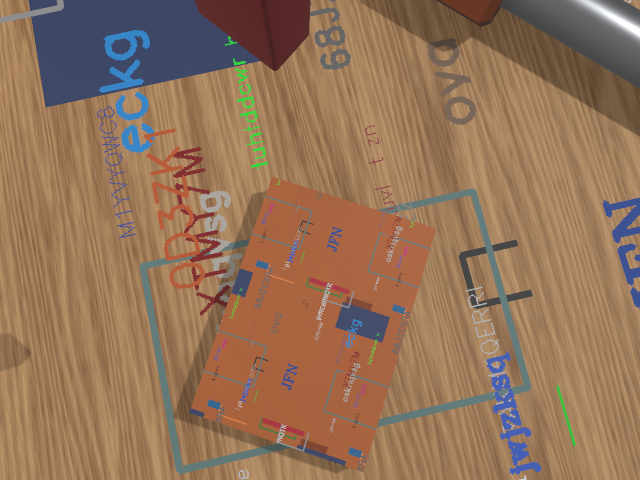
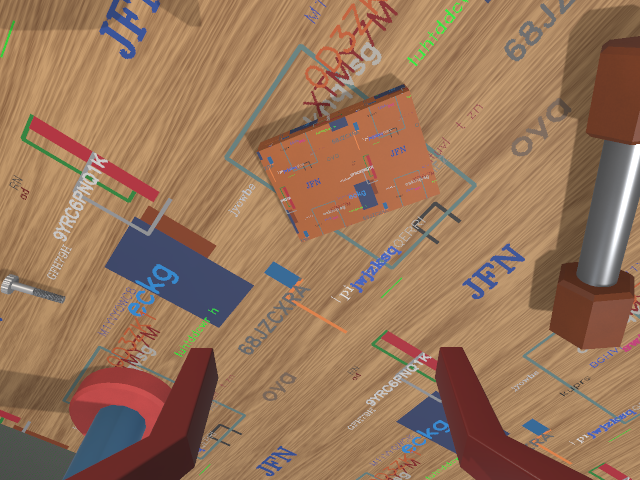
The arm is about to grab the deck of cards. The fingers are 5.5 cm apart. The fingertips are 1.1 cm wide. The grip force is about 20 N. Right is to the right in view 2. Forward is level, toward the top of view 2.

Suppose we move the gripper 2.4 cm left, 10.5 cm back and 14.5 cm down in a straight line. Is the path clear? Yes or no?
Yes
